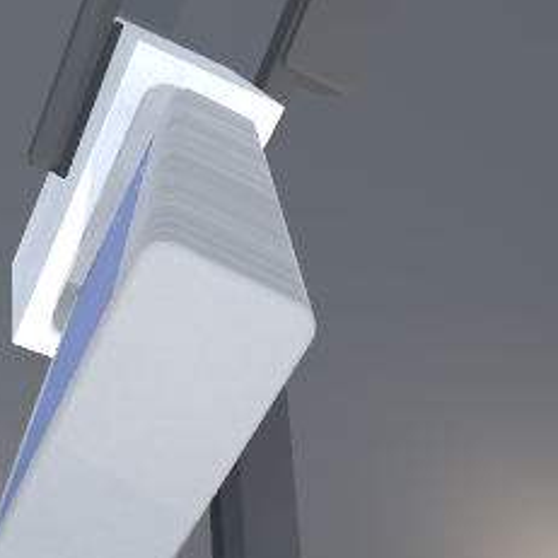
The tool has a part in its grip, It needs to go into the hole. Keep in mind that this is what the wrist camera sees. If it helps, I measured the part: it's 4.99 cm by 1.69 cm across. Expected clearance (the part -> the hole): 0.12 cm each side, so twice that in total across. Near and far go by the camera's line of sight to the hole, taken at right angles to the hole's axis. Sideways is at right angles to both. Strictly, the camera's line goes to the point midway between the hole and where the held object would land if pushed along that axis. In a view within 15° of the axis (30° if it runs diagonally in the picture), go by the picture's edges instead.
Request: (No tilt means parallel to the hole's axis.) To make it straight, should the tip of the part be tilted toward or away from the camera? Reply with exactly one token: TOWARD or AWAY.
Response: TOWARD

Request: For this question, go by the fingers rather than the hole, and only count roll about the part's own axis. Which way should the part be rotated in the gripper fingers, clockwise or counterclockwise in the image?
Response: Counterclockwise

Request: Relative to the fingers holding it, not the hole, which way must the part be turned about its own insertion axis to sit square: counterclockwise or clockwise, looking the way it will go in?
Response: Counterclockwise

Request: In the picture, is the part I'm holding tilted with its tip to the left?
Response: No

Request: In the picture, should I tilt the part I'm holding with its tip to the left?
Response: Yes

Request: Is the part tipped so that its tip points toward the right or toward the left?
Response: Its tip points toward the right.

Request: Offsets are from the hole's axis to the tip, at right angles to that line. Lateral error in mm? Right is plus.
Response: 3 mm

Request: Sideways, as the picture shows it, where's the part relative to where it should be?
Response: Too far right

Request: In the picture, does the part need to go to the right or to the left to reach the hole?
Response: It needs to go to the left.

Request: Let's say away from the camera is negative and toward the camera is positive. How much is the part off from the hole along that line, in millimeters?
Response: +1 mm
